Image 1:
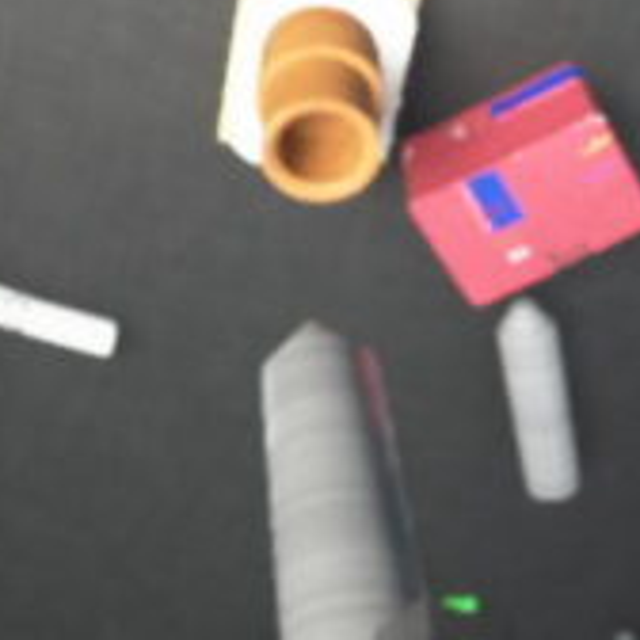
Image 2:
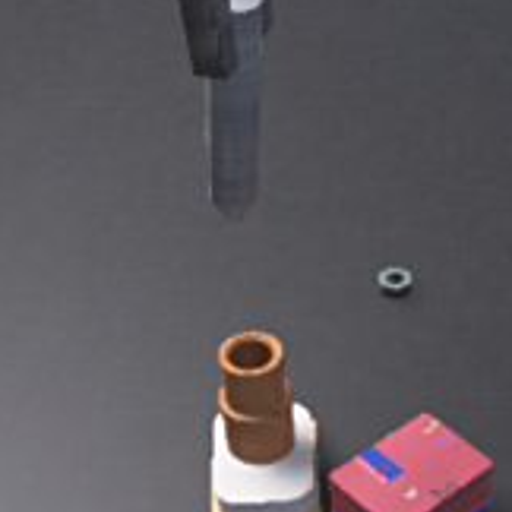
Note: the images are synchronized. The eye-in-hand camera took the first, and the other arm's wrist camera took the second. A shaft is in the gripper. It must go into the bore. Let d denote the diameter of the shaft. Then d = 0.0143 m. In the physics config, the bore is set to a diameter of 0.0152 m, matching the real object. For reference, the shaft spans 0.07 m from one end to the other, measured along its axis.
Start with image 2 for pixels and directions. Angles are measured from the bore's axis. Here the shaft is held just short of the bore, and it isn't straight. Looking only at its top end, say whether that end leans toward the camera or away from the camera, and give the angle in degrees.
Toward the camera, 3°
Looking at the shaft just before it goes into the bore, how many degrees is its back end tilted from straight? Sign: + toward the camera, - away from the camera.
+3°
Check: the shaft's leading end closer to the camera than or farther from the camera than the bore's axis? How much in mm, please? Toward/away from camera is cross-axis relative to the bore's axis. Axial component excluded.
farther, 0.6 mm
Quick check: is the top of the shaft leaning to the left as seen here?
No.
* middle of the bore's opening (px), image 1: [320, 152]
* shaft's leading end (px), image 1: [316, 333]
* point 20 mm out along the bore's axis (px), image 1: [320, 213]
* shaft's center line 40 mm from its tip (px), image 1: [347, 563]
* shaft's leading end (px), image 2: [233, 218]
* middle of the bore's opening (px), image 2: [250, 352]
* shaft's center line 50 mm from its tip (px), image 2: [233, 67]
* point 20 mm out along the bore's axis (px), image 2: [245, 304]
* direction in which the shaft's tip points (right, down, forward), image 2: [-0.06, 0.76, 0.64]
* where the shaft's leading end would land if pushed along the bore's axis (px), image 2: [248, 351]
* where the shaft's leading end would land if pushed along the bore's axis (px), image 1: [316, 149]
